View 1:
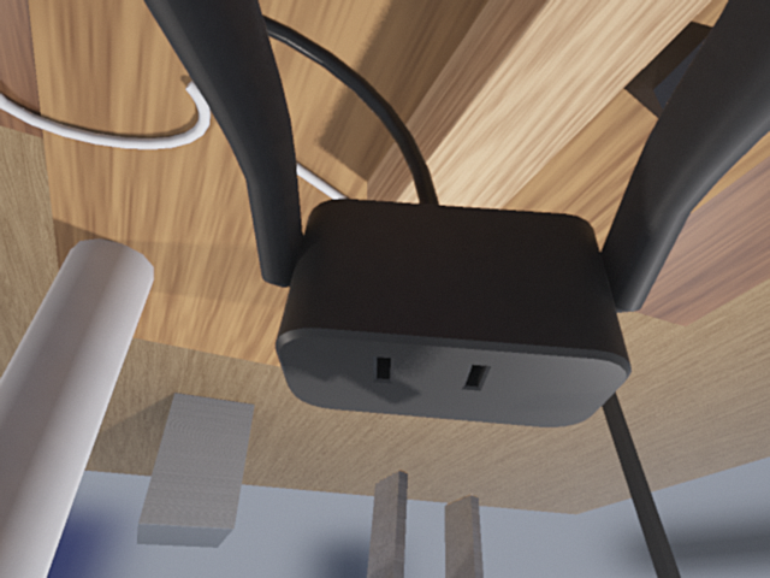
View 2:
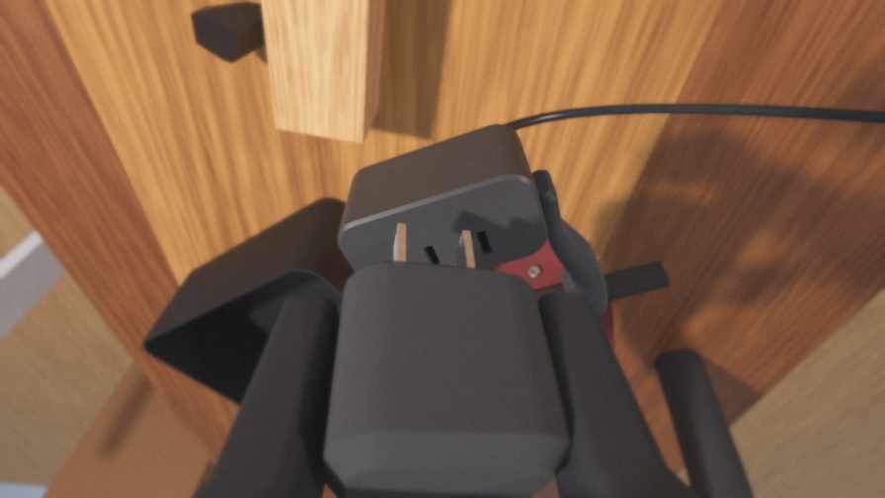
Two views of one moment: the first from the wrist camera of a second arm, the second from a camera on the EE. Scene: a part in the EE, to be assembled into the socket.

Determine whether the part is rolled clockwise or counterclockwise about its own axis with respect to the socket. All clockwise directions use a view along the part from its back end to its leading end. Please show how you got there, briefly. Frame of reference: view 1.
Across its leading end, its midline runs from x=387, y=474 to x=464, y=500
Matched to the socket, that would run from x=379, y=484 to x=475, y=492
So it's rolled about 31° clockwise
Answer: Clockwise

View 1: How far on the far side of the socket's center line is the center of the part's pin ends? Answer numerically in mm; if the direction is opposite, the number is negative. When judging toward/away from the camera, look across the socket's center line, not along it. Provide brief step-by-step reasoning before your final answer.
View 1: leading end at x=427, y=488, socket at x=429, y=374
View 2: leading end at x=431, y=237, socket at x=458, y=250
Let g be the gap along the axis, d the offset away from view 1's camera, and s the offset to the right in view 1
s ≈ 0.1 mm
In view 1 it looks 16.5 mm out along the axis: 0.89 g + 0.45 d = 16.5
In view 2 it looks -3.1 mm out along the axis: 0.65 g - 0.71 d + 0.26 s = -3.1
Solving: g = 11.2 mm, d = 14.6 mm
Answer: +14.6

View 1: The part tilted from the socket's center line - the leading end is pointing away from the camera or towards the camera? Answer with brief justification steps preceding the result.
Leading end at x=427, y=488
10 mm back along its center line: x=426, y=564
If it were straight, that would be at x=425, y=566
The difference has a component of 1.2 px towards the camera
At about 0.99 px/mm, that's 1.2 / 0.99 = 1.2 mm
Its back end leans asin(1.2 / 10) = 7° that way, so its leading end points away from the camera
Answer: Away

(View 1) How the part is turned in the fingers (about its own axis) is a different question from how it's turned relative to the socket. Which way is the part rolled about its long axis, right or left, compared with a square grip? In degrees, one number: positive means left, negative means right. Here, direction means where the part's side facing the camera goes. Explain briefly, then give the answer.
Across its leading end, its midline runs from x=387, y=474 to x=464, y=500
Square in the fingers, that would run from x=382, y=478 to x=470, y=497
So it's rolled about 12° right
Answer: -12

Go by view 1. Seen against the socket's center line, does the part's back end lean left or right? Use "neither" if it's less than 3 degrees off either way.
neither

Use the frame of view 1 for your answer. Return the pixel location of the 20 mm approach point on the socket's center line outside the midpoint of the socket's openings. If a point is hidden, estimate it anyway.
x=425, y=537

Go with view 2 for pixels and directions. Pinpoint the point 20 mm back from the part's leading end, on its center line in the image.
x=436, y=322

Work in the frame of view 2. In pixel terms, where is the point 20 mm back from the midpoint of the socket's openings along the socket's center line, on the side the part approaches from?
x=462, y=315

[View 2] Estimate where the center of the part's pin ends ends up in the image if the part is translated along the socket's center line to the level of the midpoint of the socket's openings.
x=431, y=205

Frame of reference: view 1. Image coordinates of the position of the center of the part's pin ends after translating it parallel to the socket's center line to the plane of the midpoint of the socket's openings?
x=429, y=416
